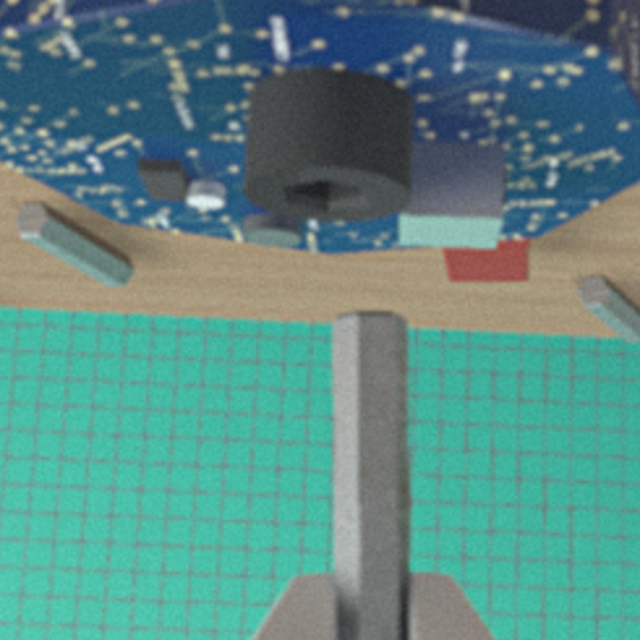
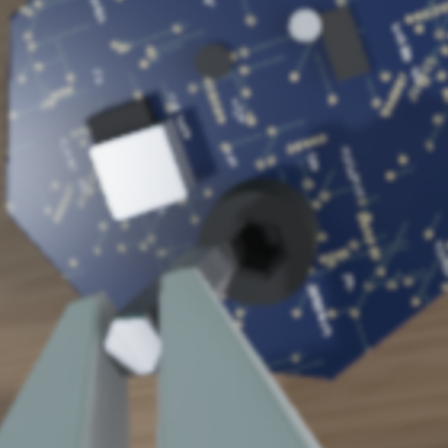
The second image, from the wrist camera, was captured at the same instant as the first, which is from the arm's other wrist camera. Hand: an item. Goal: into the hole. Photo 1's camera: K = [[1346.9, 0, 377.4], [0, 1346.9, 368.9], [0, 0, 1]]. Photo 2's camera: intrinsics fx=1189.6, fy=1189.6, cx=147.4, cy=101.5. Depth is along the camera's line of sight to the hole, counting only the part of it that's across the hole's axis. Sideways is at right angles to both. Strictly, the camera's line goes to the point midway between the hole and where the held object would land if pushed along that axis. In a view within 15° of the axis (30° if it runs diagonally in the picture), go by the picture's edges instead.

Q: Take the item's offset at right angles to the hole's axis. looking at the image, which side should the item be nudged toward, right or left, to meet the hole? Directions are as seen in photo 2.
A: right
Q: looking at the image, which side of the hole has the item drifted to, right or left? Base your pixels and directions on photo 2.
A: left
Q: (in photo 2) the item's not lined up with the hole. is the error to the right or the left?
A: to the left
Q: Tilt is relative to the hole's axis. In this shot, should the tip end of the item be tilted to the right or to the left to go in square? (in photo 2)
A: It should be tilted to the left.
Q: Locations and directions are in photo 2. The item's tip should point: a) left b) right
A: a
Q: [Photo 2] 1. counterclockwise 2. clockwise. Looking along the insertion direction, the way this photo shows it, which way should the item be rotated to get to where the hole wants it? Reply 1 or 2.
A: 2
